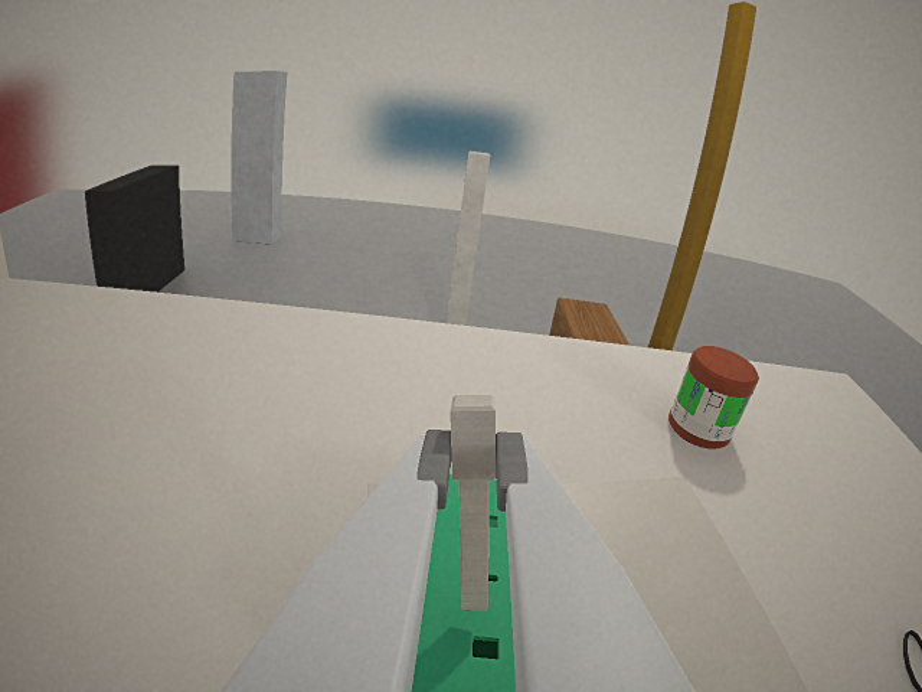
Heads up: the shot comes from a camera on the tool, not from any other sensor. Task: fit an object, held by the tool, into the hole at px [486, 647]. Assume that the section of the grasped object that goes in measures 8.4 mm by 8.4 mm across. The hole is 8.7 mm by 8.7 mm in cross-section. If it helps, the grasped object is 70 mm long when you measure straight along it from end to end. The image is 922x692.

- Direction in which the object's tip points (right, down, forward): [0.02, 0.98, 0.21]
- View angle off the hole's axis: 34 degrees
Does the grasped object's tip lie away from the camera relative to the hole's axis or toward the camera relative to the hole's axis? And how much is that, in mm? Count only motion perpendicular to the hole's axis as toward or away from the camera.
Away, 10 mm
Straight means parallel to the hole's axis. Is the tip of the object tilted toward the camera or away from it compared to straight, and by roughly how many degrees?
Toward the camera, 9°
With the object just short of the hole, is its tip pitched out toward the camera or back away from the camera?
Out toward the camera
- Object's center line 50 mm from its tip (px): (474, 468)
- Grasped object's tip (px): (475, 603)
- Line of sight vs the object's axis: 49 degrees
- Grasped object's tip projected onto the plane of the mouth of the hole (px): (470, 620)
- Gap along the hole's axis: 10 mm
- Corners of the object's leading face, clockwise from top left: (464, 596), (486, 596), (486, 610), (463, 610)
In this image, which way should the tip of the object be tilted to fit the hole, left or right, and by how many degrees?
Left, 11 degrees
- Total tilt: 14 degrees
